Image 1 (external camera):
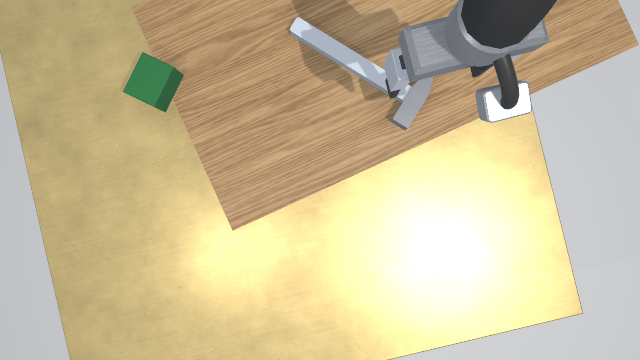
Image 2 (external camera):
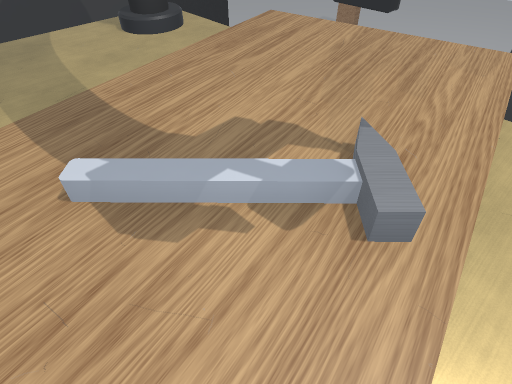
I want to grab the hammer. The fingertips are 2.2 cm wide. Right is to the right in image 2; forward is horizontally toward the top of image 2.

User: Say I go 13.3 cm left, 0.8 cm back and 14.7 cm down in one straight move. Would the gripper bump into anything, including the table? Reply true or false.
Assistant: true
